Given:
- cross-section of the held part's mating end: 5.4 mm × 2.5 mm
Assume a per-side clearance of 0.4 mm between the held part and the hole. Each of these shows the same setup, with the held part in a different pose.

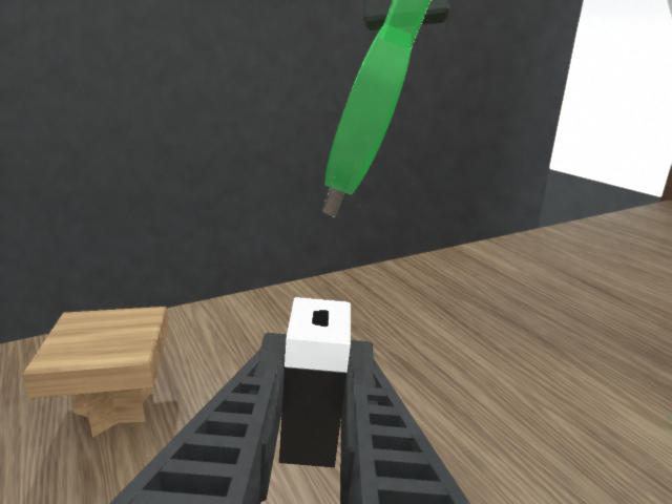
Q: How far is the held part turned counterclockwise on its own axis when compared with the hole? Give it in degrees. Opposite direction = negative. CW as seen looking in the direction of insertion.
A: -4.3

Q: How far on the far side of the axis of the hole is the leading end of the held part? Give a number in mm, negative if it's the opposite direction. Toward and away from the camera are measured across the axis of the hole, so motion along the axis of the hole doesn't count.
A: 2.4

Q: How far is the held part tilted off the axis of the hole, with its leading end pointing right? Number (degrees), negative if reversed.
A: -13.6
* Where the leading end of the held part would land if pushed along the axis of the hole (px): [320, 311]
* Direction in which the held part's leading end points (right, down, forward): [-0.32, 0.76, 0.57]

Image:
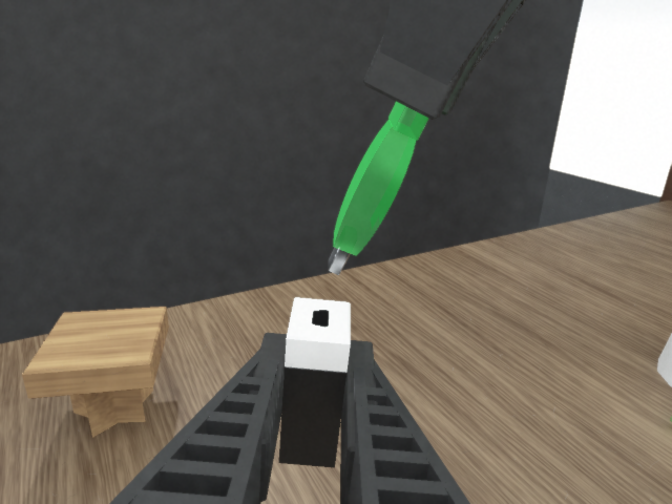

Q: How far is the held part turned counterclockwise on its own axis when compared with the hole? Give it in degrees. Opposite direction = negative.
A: 1.5

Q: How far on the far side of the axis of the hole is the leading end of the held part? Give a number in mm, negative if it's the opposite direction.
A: 8.1

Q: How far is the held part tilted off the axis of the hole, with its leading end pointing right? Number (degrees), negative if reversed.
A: -18.4
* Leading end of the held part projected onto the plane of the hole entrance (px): [330, 297]
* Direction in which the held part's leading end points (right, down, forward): [-0.40, 0.82, 0.40]

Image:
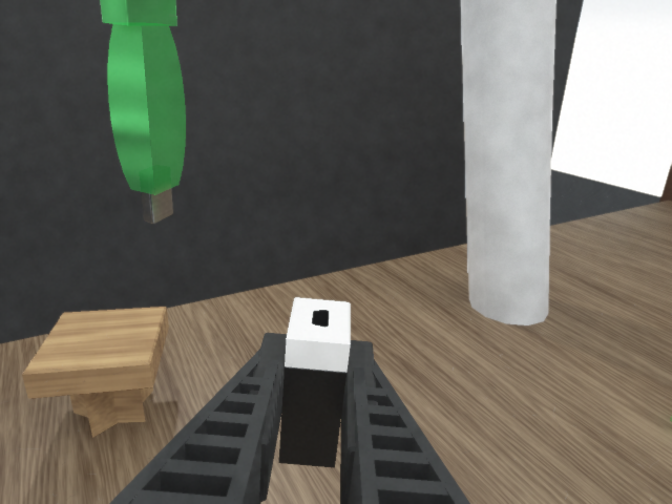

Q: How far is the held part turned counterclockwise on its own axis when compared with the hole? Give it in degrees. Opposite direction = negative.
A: -18.5

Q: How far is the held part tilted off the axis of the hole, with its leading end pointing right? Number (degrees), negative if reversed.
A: 0.6
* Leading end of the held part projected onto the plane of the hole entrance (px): [163, 307]
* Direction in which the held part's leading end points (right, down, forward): [-0.09, 0.89, 0.44]

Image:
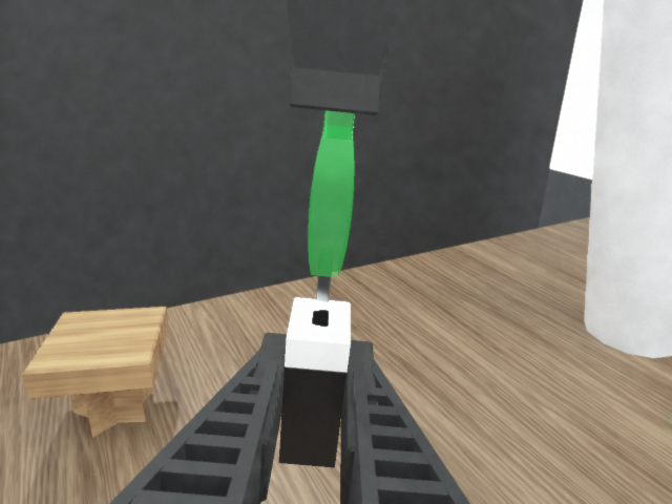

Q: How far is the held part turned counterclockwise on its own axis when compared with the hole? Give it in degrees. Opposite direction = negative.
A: 0.0

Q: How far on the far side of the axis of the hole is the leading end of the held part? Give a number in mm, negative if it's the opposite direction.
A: 0.0

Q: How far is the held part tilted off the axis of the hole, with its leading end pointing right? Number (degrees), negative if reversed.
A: 0.0
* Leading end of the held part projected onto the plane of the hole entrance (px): [320, 317]
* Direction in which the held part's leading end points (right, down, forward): [-0.09, 0.91, 0.40]

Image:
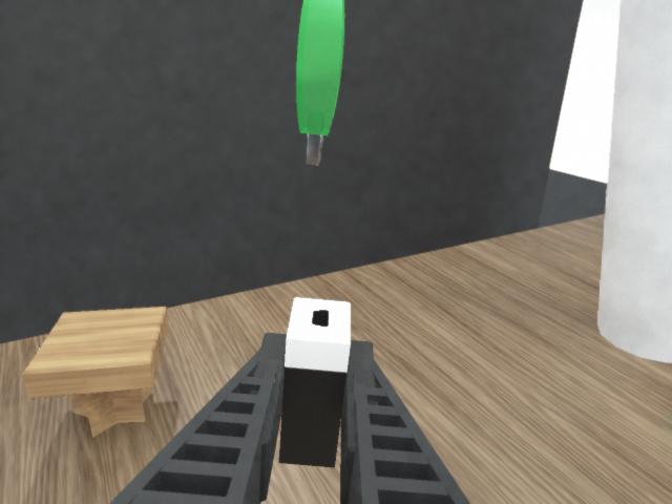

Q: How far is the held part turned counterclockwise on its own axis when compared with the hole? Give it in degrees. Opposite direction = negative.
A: -2.2

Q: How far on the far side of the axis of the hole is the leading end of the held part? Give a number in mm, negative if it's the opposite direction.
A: 8.9

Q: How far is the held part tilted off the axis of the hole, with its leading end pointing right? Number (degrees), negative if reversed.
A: 0.0
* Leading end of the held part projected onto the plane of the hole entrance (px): [303, 293]
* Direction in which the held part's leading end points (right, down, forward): [-0.09, 0.91, 0.40]

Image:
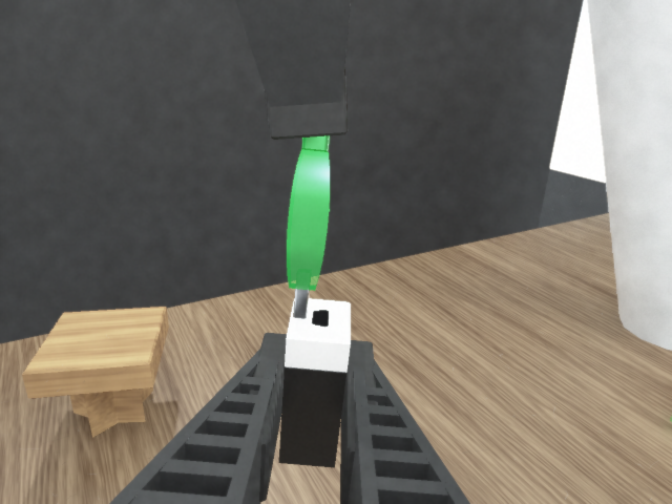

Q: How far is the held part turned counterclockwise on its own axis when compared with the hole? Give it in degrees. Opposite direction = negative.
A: 0.0

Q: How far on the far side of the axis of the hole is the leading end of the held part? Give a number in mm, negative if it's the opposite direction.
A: -1.4

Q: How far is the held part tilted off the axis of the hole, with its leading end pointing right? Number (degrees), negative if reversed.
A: -0.6
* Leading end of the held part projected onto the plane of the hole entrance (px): [299, 320]
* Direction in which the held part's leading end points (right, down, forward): [-0.10, 0.99, 0.08]

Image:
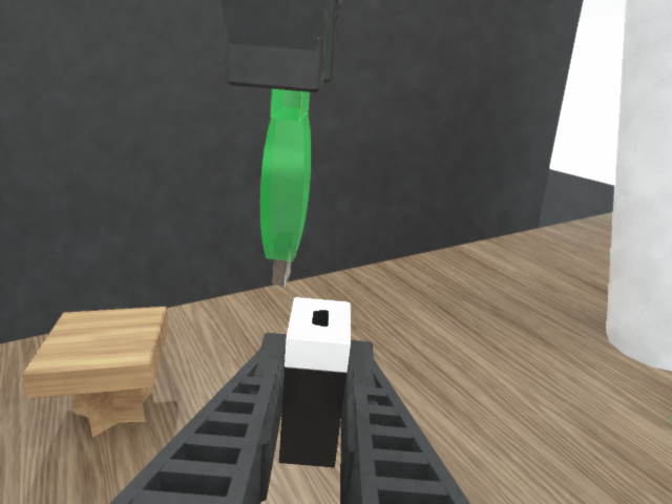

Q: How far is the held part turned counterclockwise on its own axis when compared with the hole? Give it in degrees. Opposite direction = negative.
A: -3.3

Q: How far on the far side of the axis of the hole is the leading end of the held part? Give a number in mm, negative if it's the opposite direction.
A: 0.9

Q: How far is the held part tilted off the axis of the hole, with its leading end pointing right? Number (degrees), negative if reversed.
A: -0.2
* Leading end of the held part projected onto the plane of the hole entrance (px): [279, 312]
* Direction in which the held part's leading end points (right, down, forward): [-0.10, 0.90, 0.42]

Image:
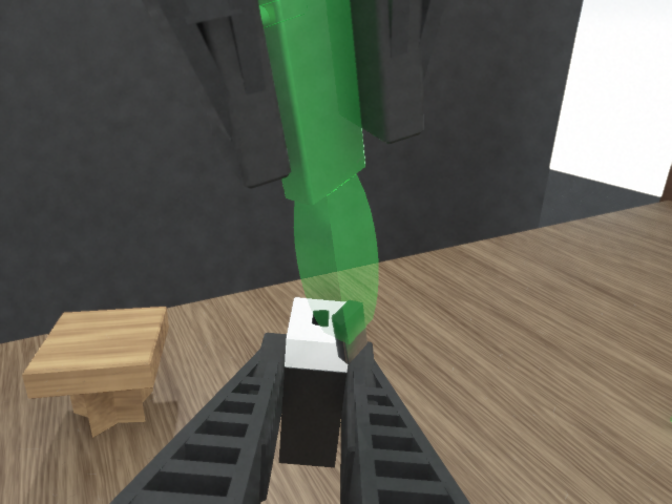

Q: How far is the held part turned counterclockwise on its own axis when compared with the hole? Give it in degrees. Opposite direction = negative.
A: -36.4

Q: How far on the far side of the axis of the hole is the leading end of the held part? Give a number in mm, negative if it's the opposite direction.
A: -15.2

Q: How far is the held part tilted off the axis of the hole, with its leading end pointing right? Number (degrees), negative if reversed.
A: 11.4
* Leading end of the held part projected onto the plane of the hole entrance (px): [349, 372]
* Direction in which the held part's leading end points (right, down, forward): [0.12, 0.81, 0.58]
